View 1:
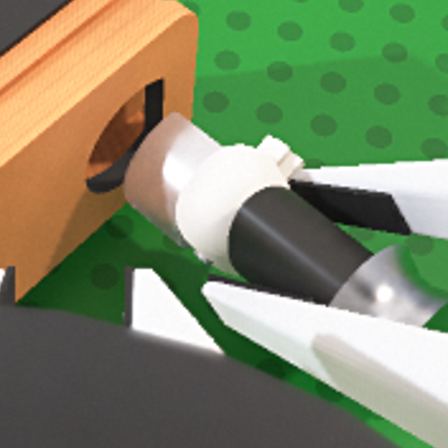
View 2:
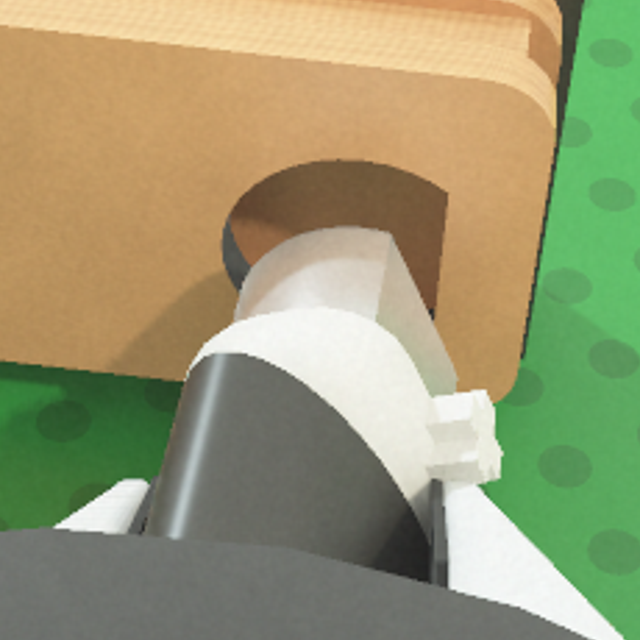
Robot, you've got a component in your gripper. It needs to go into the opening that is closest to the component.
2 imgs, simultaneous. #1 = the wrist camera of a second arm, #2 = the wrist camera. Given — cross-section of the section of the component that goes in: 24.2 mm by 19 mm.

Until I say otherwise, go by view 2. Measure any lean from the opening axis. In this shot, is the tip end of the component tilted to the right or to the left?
It's tilted to the right.
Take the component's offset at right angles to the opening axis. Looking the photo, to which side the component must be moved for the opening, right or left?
Left
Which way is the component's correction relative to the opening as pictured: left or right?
Left
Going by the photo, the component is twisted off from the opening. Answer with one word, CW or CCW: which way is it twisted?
CCW
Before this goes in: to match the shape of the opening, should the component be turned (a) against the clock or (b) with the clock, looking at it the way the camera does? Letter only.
b
